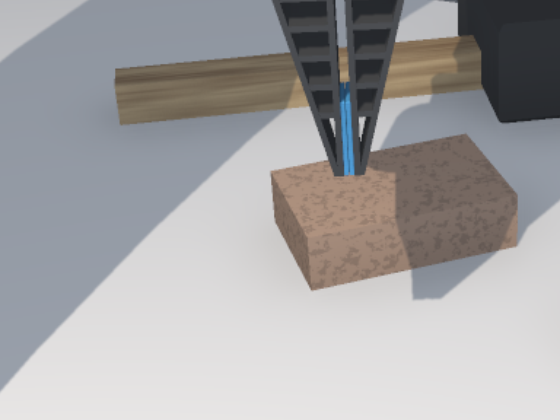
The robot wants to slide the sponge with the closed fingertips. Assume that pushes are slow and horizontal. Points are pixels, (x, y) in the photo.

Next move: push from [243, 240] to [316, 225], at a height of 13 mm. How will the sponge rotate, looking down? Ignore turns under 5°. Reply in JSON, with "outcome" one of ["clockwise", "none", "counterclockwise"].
{"outcome": "none"}
